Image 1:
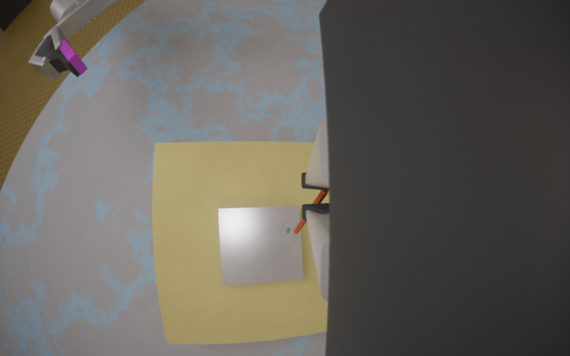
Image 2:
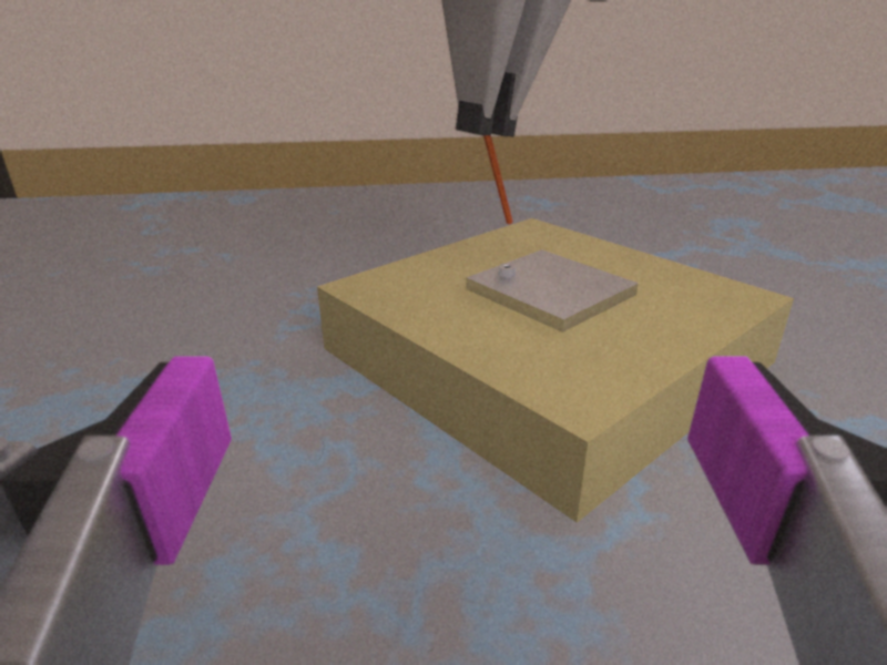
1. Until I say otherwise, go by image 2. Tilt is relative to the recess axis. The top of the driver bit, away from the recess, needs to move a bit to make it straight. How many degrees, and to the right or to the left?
15° to the right

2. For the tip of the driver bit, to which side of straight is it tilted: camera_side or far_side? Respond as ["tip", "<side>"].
["tip", "far_side"]

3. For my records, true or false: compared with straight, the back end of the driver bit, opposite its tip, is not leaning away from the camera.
True
